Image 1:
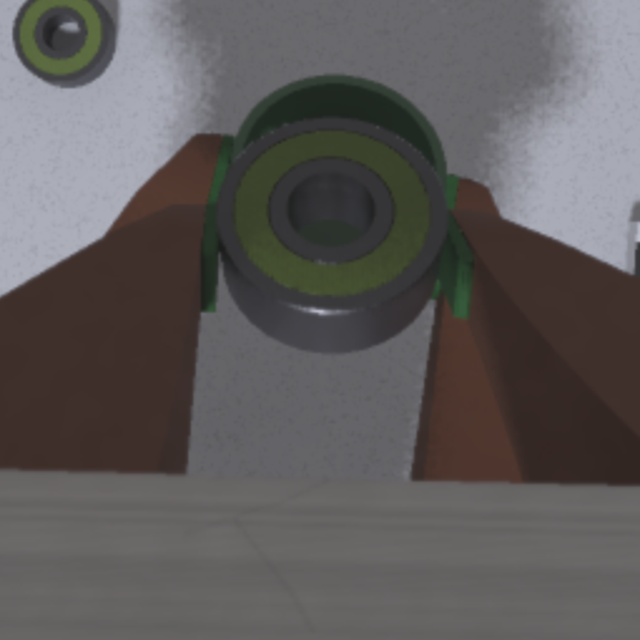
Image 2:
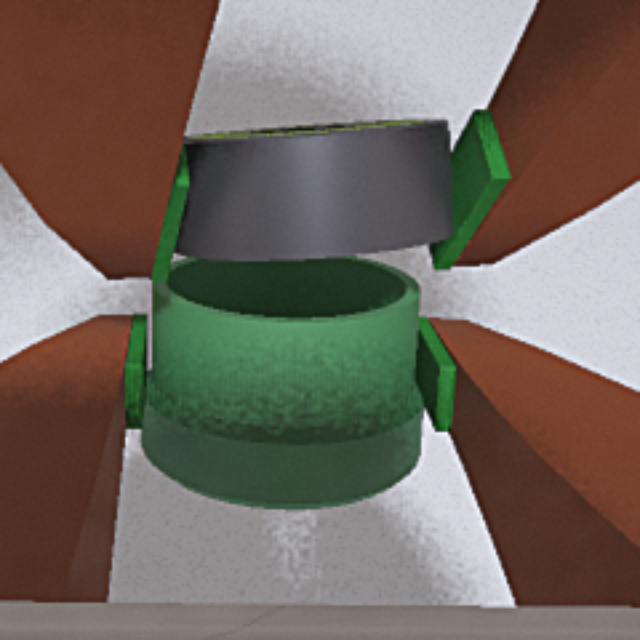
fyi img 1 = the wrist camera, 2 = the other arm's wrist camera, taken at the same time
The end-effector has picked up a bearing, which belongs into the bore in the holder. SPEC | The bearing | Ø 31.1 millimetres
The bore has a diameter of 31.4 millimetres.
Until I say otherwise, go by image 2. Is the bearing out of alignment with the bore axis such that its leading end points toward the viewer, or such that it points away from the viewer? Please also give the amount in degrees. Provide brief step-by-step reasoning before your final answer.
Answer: If it were straight, the bearing would be seen about 76° from end-on
It's seen about 83° from end-on
Its back end leans 83 - 76 = 7° away from the viewer, so its leading end points toward the viewer
Final answer: 7 degrees toward
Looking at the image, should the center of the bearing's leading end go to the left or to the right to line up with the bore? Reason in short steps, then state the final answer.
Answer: Leading end at (310, 238), bore at (285, 281)
Gap along the axis ≈ 10.5 mm
Pushed straight in, it lands at (306, 328)
Its miss has a component of 23.0 px to the right
Scale that way ≈ 8.22 px/mm
Offset = 23.0 / 8.22 = 2.8 mm
Final answer: left
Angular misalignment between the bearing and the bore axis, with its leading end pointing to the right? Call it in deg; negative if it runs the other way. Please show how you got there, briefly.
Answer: Leading end at (310, 238)
10 mm back along its center line: (305, 148)
If it were straight, that would be at (314, 149)
The difference has a component of 9.0 px to the left
At about 9.21 px/mm, that's 9.0 / 9.21 = 1.0 mm
Its back end leans asin(1.0 / 10) = 6° that way, so its leading end points to the right
Final answer: 6
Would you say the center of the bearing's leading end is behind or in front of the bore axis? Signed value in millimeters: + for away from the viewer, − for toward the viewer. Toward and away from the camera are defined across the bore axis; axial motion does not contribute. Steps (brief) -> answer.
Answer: Image 2: leading end at (310, 238), bore at (285, 281)
Image 1: leading end at (329, 254), bore at (338, 167)
Let g be the gap along the axis, d the offset away from image 2's camera, and s the offset to the right in image 2
s ≈ 2.8 mm
In image 2 it looks 4.8 mm out along the axis: 0.96 g + 0.27 d = 4.8
In image 1 it looks -12.4 mm out along the axis: 0.46 g + 0.88 d - 0.07 s = -12.4
Solving: g = 10.4 mm, d = -19.3 mm
Final answer: -19.3
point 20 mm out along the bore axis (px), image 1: (350, 103)
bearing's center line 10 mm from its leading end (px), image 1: (330, 217)
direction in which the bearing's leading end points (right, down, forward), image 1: [0.07, 0.55, 0.83]
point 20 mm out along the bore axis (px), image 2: (290, 128)
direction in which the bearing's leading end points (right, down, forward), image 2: [0.07, 0.98, 0.16]
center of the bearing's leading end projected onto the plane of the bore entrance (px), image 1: (323, 280)
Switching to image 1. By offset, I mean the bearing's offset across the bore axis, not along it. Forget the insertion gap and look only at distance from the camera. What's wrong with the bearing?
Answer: Too close to the camera.
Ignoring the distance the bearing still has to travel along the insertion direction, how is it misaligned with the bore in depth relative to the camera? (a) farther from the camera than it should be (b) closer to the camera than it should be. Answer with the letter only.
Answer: b
